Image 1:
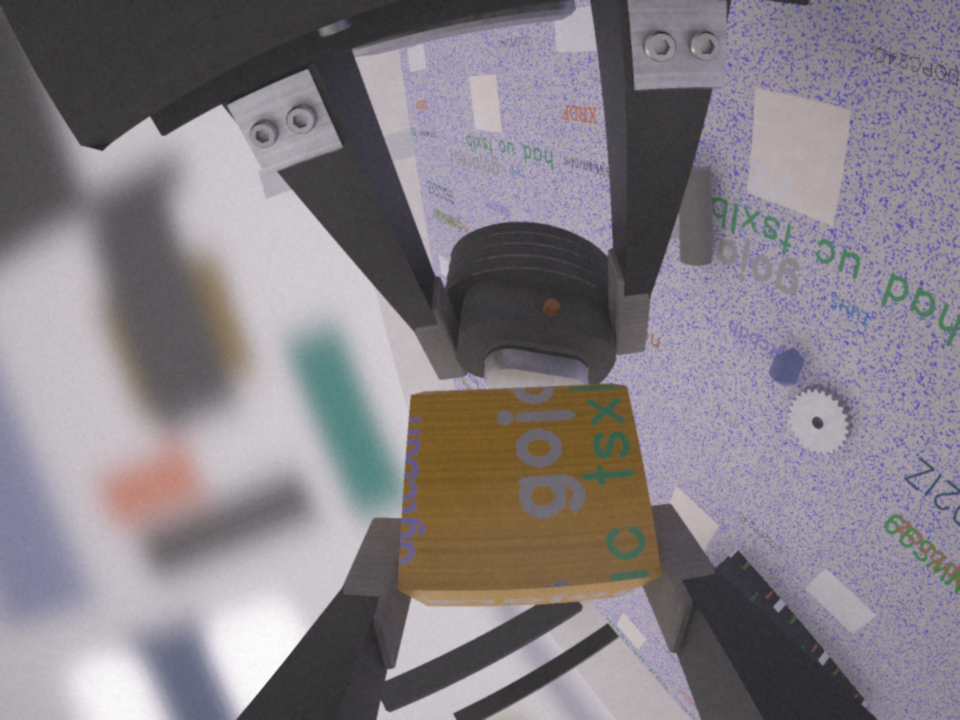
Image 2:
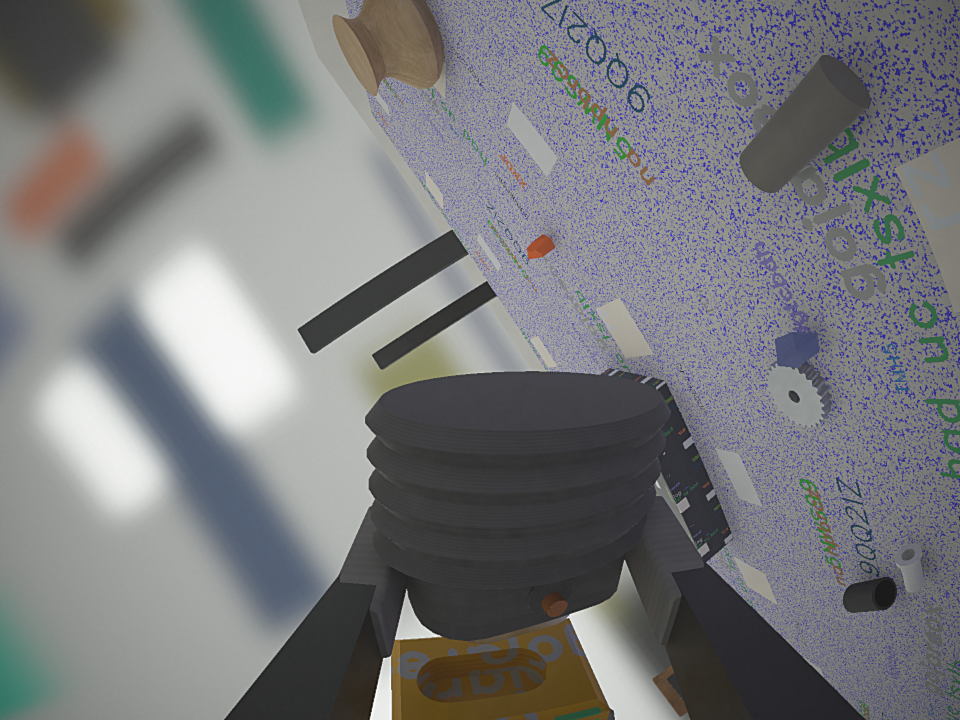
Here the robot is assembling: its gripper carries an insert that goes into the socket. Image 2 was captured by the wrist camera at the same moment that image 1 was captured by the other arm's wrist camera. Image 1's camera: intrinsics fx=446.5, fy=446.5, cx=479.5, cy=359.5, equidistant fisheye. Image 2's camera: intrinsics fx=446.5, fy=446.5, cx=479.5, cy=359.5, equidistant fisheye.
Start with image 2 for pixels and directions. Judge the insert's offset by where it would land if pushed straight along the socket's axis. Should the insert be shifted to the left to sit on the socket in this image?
Yes
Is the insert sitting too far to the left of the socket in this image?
No
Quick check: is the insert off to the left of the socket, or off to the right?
It's off to the right.
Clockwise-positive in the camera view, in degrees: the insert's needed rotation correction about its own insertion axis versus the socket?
13°
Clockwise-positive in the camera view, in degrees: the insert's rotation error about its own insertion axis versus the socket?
-13°
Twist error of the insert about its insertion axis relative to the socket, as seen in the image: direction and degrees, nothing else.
counterclockwise 13°
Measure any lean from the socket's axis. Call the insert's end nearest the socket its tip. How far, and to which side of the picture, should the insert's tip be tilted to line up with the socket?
4° to the right
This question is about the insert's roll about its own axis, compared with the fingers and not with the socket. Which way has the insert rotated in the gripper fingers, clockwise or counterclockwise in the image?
Counterclockwise
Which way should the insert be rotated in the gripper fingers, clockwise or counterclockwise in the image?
Clockwise
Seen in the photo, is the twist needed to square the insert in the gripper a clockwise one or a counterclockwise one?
It's a clockwise twist.
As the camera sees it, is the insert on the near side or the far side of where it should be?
the far side
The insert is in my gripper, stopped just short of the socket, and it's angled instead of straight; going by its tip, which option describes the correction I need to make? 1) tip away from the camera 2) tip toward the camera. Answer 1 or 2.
1
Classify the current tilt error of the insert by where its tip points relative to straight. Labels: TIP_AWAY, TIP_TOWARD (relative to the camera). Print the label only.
TIP_TOWARD
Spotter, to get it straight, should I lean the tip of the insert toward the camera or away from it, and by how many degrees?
Away from the camera, 2°
